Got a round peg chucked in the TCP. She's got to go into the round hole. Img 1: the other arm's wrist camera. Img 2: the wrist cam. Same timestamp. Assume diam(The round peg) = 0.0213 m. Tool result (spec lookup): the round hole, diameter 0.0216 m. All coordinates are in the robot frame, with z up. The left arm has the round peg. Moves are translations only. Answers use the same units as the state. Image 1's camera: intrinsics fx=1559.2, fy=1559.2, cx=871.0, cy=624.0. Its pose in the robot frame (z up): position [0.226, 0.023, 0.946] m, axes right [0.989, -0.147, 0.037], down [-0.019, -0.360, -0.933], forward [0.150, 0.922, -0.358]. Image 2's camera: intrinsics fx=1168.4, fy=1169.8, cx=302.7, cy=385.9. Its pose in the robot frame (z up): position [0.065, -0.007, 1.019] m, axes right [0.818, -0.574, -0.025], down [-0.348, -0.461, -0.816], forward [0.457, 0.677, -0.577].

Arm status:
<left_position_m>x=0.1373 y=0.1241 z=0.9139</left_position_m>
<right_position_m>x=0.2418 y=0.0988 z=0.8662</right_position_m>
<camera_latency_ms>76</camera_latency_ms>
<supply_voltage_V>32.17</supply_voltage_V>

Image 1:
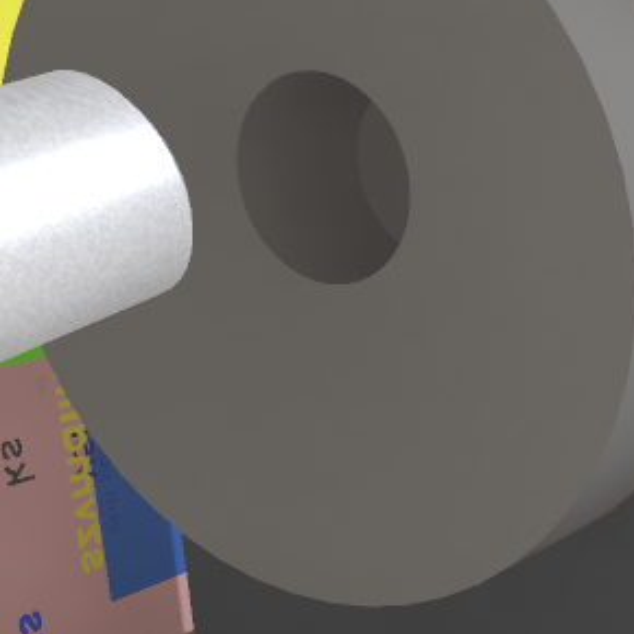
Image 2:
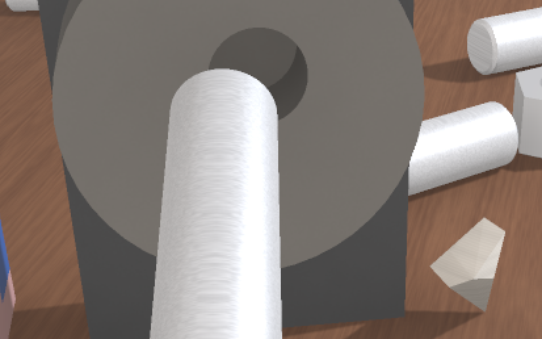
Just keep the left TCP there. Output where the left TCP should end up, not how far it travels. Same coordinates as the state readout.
x=0.1373 y=0.1241 z=0.9139
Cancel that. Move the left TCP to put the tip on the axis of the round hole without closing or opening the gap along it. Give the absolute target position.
x=0.1449 y=0.1201 z=0.9133
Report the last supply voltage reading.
32.17 V
